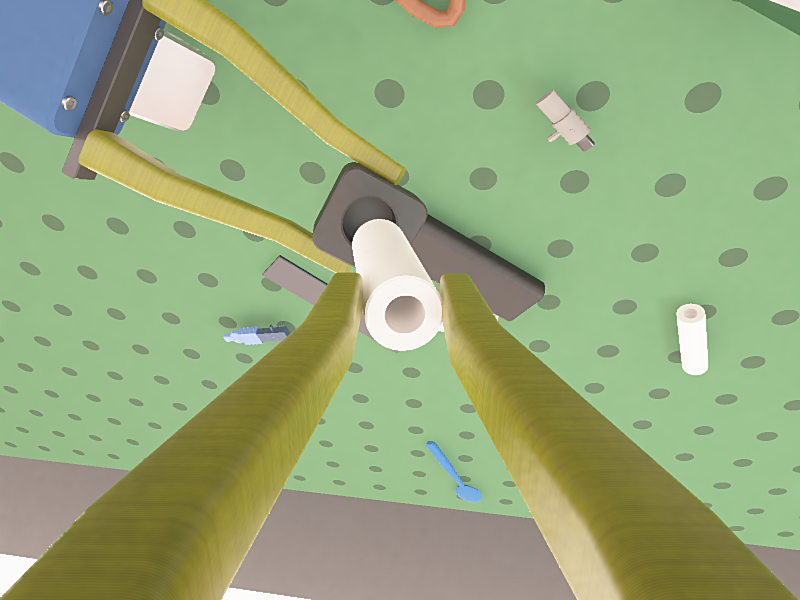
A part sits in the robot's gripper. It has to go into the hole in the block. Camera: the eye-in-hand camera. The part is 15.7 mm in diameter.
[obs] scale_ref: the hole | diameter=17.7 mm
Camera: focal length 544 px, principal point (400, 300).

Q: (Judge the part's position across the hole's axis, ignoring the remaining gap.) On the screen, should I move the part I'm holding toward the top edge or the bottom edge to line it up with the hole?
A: top
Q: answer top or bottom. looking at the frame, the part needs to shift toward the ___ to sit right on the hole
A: top
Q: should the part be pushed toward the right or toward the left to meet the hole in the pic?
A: toward the left
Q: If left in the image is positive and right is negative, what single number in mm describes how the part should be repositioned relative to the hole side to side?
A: +1.3 mm
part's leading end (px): (379, 245)
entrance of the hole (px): (369, 224)
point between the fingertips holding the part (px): (401, 293)
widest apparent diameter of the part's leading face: 54 px
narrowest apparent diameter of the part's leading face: 52 px
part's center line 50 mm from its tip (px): (400, 303)
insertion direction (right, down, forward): [-0.12, -0.33, 0.94]
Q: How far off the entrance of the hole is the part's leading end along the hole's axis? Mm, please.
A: Hard to tell when looking along the axis: probably 18 to 37 mm. A side view would help.
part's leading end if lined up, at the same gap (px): (374, 239)
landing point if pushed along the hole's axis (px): (373, 230)
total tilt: 0°
